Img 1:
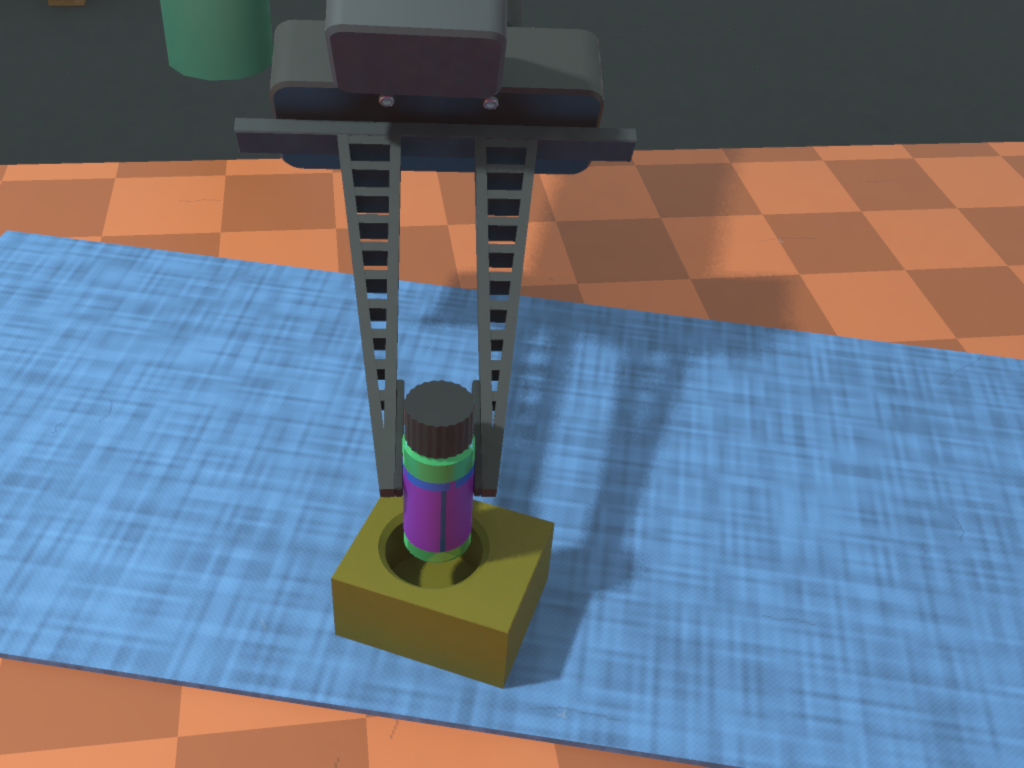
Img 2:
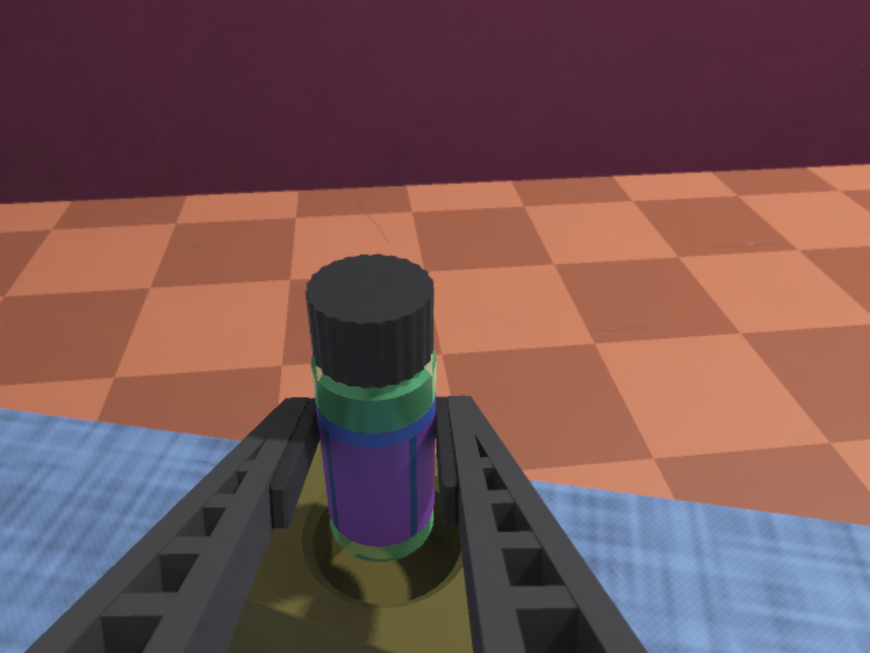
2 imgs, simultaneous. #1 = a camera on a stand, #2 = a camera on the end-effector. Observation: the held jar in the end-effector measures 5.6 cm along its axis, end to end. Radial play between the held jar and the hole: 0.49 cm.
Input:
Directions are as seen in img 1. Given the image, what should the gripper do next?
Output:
It's lined up and straight, so guide it straight in.
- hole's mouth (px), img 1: [434, 545]
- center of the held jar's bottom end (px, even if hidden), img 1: [437, 541]
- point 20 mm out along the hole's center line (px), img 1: [434, 500]
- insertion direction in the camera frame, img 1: [-0.06, 0.76, 0.64]
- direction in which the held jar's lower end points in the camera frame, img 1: [-0.05, 0.76, 0.64]
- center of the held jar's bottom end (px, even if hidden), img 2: [382, 523]
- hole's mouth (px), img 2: [387, 529]
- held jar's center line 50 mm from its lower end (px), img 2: [371, 320]
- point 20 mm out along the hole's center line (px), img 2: [384, 461]
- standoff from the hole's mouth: 1.9 mm
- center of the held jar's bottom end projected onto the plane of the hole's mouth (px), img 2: [383, 529]
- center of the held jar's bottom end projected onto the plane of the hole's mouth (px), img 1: [437, 545]
